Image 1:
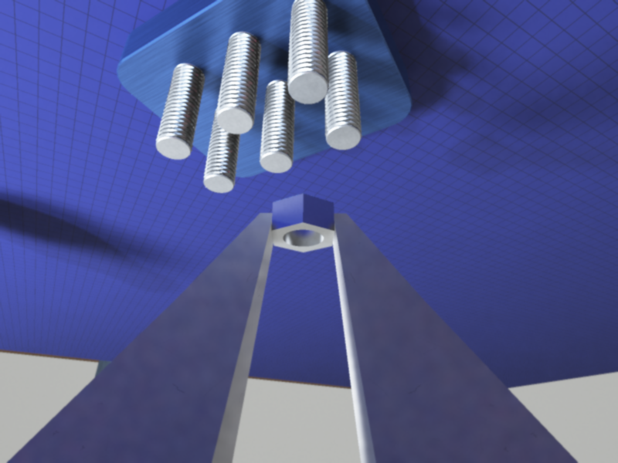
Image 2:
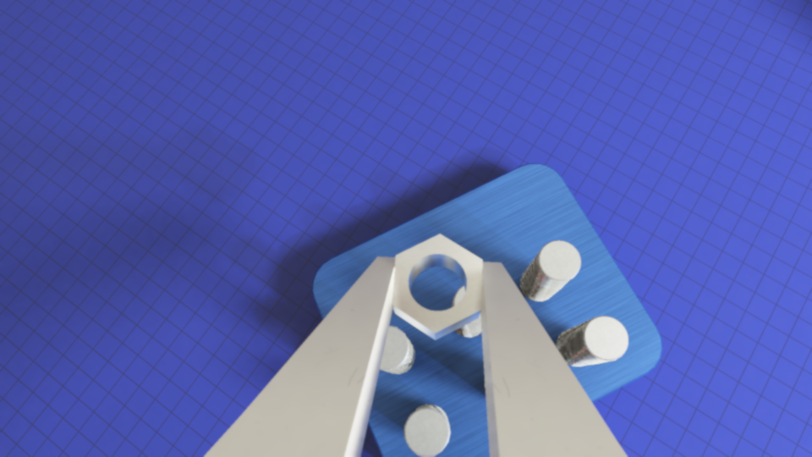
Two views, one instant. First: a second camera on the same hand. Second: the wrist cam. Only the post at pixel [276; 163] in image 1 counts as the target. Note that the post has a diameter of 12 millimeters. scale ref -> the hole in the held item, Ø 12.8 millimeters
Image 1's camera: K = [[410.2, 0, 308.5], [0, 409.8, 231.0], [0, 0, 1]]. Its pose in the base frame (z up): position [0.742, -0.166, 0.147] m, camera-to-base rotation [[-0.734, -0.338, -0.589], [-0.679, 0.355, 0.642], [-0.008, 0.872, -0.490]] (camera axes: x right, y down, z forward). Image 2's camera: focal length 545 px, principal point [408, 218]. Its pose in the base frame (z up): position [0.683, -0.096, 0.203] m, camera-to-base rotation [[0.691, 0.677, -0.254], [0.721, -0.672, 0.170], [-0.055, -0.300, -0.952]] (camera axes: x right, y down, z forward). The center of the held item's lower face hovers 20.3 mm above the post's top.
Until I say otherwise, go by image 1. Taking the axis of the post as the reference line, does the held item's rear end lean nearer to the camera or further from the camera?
further
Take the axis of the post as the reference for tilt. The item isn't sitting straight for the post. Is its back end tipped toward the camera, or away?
Away
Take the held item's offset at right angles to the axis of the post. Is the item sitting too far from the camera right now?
No
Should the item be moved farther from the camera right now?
Yes
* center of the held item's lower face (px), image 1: [303, 210]
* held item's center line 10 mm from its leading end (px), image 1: [303, 237]
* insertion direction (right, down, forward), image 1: [0.01, -0.87, 0.49]
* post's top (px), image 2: [475, 303]
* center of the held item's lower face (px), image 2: [437, 292]
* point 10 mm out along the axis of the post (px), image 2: [477, 297]
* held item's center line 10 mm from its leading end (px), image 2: [437, 282]
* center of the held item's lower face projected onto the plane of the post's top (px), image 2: [438, 305]
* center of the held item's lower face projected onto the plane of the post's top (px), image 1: [304, 161]
